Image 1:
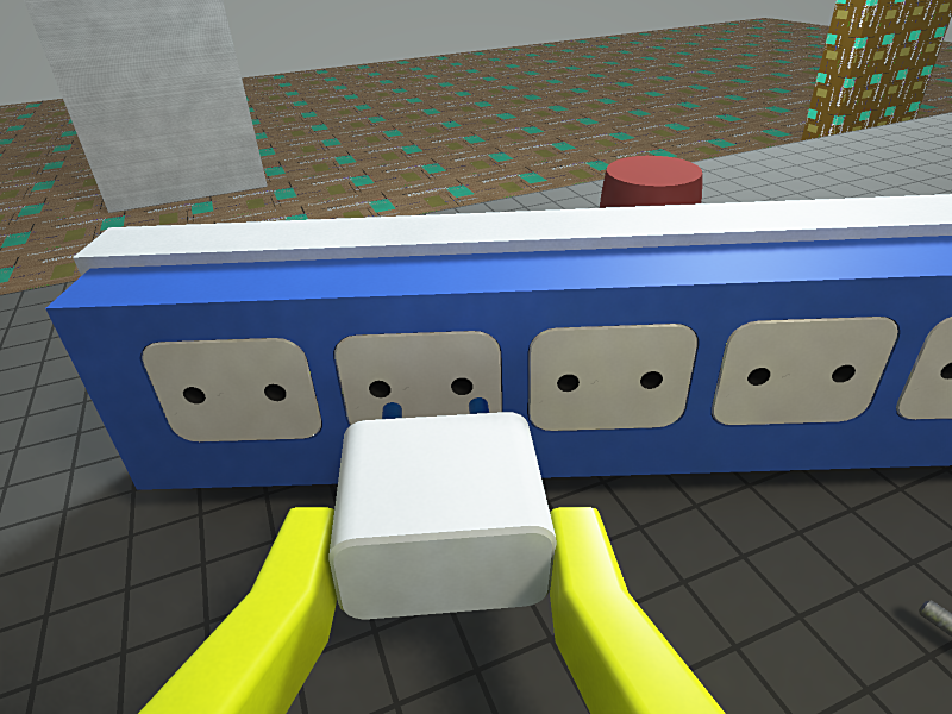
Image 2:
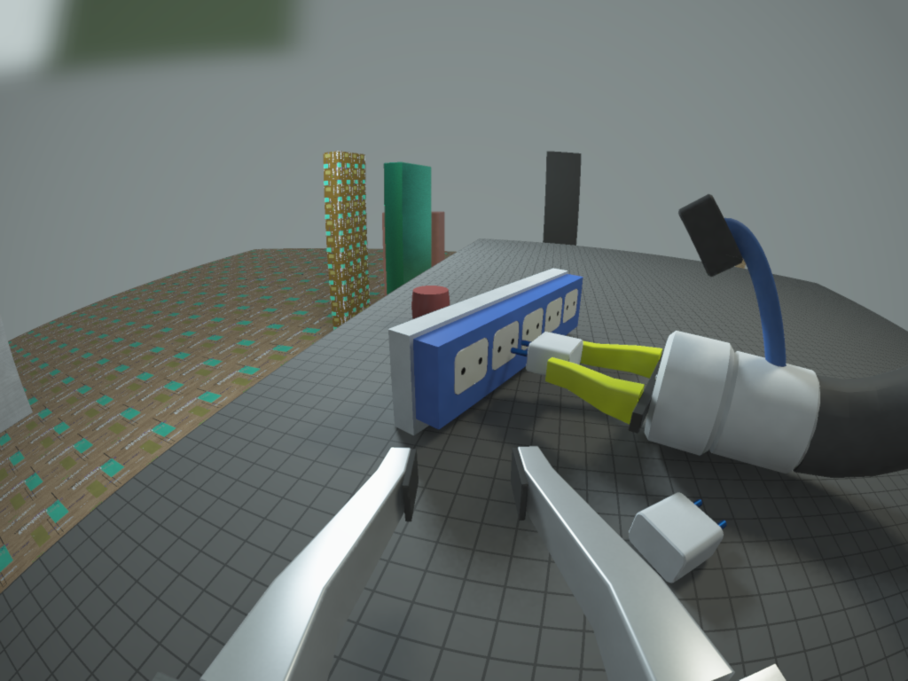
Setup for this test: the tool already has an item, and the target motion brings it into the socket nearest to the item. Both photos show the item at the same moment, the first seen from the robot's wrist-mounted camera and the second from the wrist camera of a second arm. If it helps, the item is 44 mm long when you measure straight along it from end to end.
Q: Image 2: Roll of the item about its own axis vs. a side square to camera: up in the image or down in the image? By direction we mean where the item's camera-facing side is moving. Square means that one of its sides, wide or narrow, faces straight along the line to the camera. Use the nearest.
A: down

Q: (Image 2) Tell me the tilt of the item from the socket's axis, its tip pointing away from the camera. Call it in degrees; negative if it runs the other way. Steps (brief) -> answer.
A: Tip at (516, 346)
30 mm back along its center line: (555, 355)
If it were straight, that would be at (554, 356)
The difference has a component of 1.1 px farther from the camera
At about 0.47 px/mm, that's 1.1 / 0.47 = 2.3 mm
Its back end leans asin(2.3 / 30) = 4° that way, so its tip points closer to the camera
Answer: -4

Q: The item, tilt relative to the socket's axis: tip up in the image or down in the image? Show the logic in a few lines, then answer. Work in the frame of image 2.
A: Tip at (516, 346)
30 mm back along its center line: (555, 355)
If it were straight, that would be at (554, 356)
The difference has a component of 1.6 px up in the image
At about 1.45 px/mm, that's 1.6 / 1.45 = 1.1 mm
Its back end leans asin(1.1 / 30) = 2° that way, so its tip points down in the image
Answer: down

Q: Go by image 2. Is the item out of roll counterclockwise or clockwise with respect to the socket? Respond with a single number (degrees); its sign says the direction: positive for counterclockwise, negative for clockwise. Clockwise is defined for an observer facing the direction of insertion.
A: -2

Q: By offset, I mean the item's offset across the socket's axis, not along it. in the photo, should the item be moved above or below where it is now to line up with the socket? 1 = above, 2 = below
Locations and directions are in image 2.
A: 2

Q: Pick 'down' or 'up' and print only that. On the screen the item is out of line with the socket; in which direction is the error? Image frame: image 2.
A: up

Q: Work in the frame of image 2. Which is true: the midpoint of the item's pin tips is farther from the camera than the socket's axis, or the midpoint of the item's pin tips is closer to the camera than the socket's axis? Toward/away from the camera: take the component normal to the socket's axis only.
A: farther

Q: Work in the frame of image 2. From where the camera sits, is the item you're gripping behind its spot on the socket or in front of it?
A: Behind

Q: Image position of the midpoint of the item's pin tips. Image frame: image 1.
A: (435, 406)

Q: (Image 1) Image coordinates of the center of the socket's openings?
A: (420, 387)

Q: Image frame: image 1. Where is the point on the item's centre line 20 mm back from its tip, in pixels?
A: (439, 470)

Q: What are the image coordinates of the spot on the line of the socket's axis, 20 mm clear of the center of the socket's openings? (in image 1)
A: (413, 447)

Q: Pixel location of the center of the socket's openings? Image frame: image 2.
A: (506, 345)

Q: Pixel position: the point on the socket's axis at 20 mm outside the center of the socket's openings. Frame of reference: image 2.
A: (530, 352)

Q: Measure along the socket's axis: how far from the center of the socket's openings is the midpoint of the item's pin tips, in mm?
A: 6.6 mm

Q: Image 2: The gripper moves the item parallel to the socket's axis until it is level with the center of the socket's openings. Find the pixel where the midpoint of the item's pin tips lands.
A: (508, 343)

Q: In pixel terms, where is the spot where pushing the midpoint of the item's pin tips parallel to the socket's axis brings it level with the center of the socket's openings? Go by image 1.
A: (437, 387)
